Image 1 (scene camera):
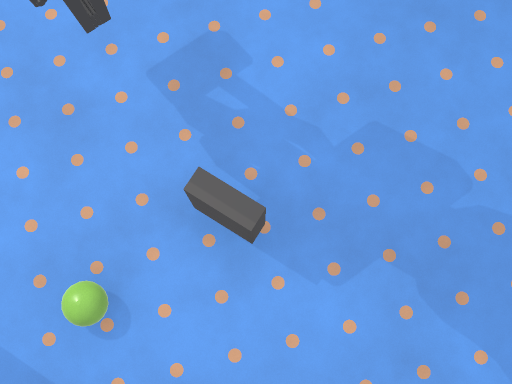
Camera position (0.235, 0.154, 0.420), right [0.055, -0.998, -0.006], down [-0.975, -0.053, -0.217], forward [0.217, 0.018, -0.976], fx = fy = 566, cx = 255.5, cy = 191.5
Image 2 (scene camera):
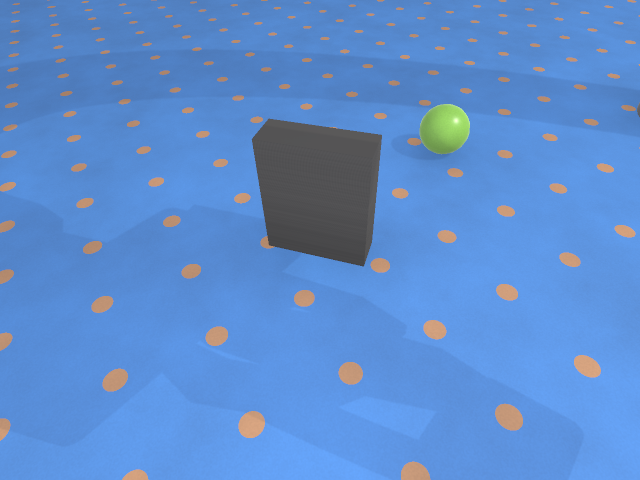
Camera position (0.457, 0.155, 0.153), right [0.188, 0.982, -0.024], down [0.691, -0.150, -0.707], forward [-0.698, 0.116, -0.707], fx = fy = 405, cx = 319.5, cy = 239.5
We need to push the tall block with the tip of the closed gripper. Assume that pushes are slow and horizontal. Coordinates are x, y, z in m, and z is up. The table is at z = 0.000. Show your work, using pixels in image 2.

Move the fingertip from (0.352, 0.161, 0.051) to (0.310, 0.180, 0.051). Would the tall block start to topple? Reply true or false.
Center of mass: (318, 196)
Path: (288, 236) to (318, 164)
The push is 0.051 m up, and the edge of the base is 0.009 m past the center of mass.
Tipping takes table friction over about 0.2, and most tables have more.
Answer: true
